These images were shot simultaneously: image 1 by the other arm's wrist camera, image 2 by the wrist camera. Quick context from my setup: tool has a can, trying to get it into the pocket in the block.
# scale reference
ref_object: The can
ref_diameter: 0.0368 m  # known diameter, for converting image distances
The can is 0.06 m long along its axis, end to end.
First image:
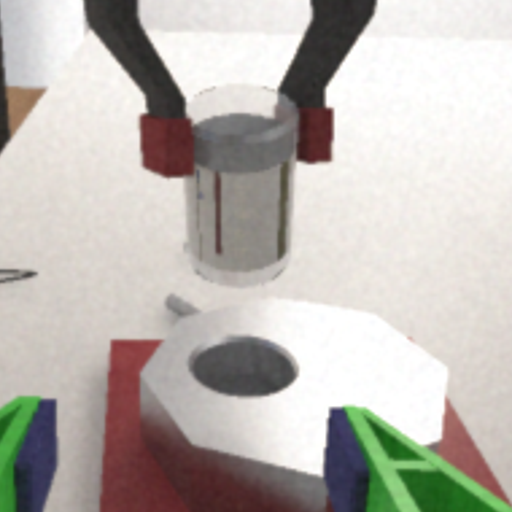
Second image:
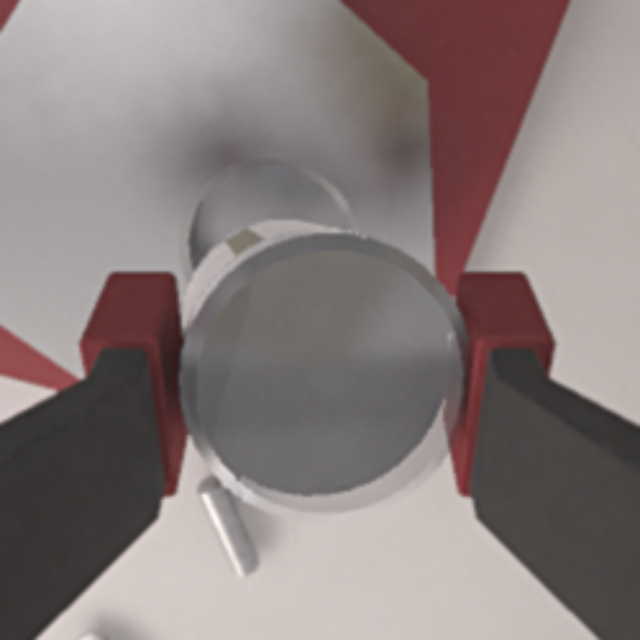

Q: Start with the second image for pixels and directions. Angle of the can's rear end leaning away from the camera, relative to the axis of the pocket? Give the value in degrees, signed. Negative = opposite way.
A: -13
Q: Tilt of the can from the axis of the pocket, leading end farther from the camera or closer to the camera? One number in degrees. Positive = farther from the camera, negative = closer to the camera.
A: 13
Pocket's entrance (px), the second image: [269, 251]
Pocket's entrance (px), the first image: [243, 364]
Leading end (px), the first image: [238, 257]
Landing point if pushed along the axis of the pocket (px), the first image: [232, 366]
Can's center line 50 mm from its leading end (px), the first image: [238, 135]
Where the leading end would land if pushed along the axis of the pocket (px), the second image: [289, 250]
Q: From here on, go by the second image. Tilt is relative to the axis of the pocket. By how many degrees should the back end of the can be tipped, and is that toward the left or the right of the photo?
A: 6°, toward the left.
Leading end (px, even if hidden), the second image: [281, 317]
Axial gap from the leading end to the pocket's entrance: 46.7 mm
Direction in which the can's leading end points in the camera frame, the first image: [0.03, 0.75, 0.66]
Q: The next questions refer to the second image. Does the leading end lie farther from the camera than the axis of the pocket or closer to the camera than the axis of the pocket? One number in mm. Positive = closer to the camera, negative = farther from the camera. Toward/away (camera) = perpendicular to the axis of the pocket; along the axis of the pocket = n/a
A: 0.9
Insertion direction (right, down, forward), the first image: [-0.03, 0.89, 0.45]
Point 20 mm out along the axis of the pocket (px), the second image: [265, 276]
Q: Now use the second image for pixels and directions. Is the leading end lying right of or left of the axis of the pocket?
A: Right
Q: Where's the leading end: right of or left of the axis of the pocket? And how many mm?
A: Right, 4.6 mm
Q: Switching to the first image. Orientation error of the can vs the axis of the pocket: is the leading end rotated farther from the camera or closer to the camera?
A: Farther
